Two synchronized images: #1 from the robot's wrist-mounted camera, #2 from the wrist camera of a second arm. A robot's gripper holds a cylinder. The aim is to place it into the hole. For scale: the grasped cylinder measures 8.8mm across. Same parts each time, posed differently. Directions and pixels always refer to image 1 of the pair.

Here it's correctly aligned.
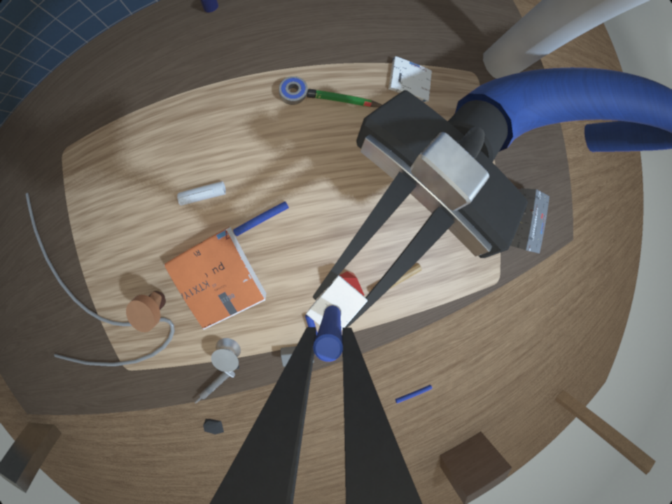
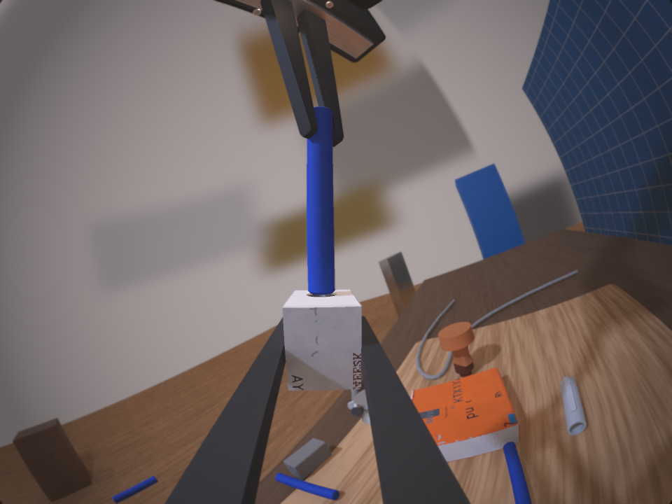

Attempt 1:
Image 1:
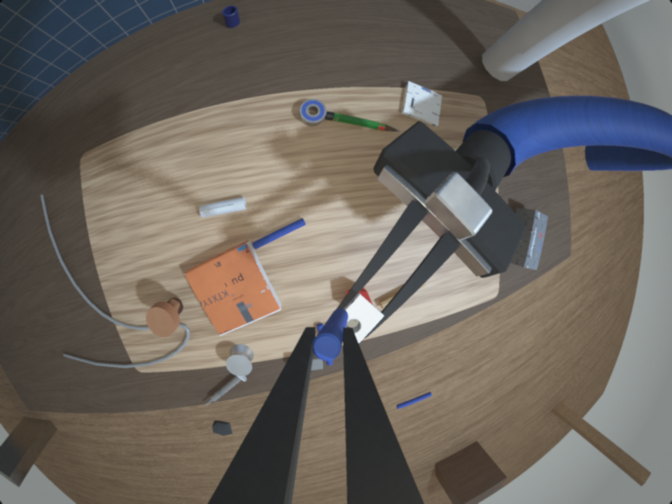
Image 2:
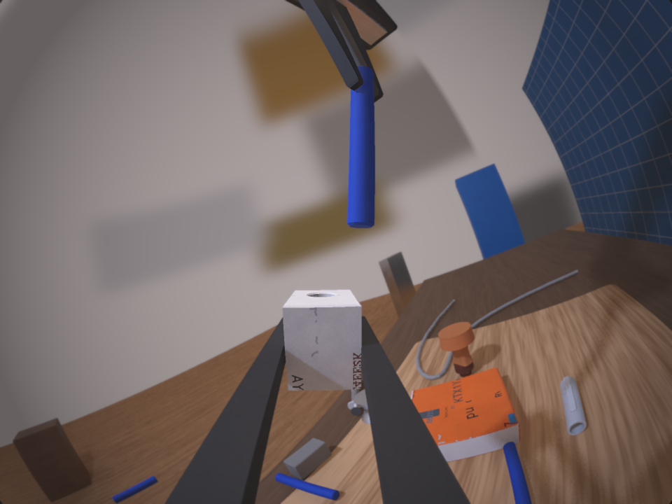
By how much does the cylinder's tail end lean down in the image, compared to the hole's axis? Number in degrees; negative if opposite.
0

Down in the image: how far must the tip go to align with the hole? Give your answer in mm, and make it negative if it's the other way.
9.8
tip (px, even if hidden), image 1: [340, 315]

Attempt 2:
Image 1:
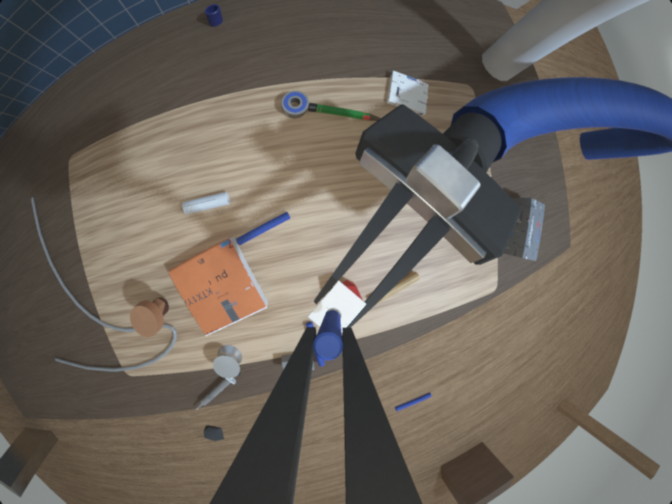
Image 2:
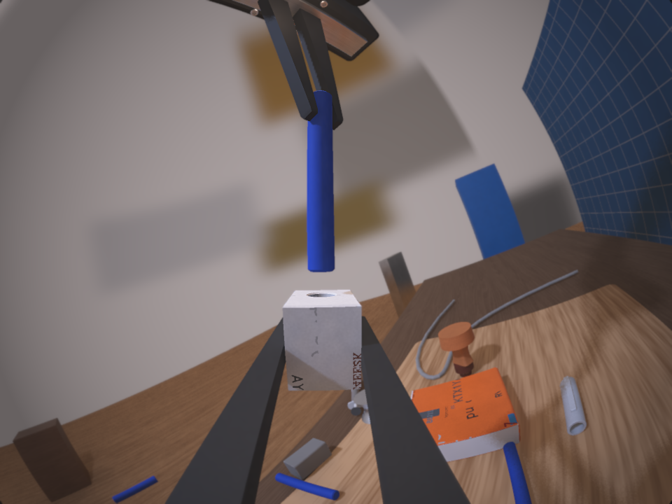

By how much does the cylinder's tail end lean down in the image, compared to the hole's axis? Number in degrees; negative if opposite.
0

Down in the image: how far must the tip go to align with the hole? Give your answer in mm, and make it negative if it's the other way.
0.0
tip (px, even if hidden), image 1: [332, 317]
